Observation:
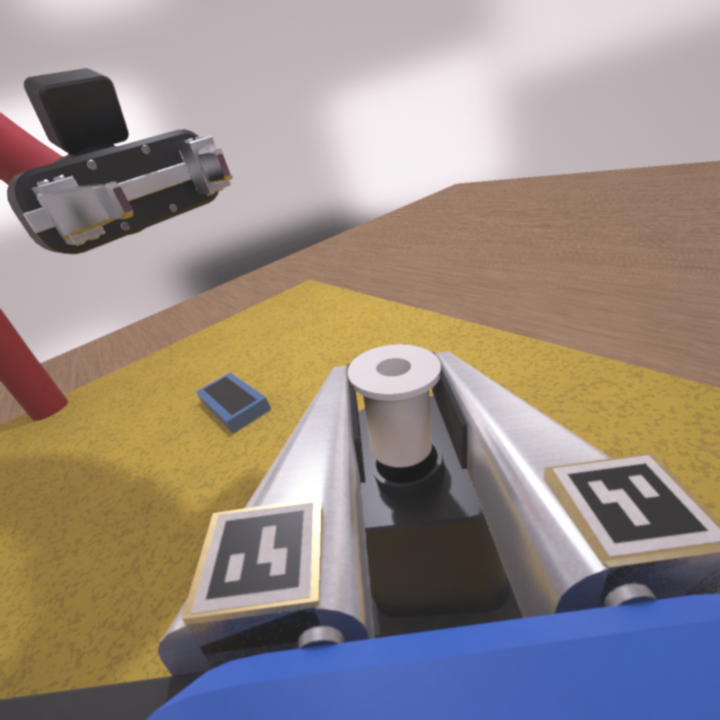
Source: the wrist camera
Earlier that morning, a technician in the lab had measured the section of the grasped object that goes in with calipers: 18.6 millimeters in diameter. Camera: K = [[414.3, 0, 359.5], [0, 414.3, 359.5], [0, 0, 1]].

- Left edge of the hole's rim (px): (375, 467)
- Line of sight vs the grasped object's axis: 48 degrees
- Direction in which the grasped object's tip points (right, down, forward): [0.12, 0.86, 0.50]
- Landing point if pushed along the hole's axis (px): (406, 464)
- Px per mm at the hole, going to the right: 3.1
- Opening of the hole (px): (406, 458)
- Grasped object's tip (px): (400, 444)
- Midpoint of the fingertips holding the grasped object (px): (392, 377)
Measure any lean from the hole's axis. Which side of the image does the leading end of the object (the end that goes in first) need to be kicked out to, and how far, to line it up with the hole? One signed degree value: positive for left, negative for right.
-8°
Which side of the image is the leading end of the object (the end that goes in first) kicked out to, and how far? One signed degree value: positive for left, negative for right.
8°
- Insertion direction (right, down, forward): [0.26, 0.84, 0.47]
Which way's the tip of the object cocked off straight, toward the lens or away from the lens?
Away
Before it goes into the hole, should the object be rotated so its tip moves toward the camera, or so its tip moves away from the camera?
It should be rotated so its tip moves toward the camera.
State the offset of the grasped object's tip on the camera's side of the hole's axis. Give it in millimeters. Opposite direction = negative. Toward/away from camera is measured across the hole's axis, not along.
2.3
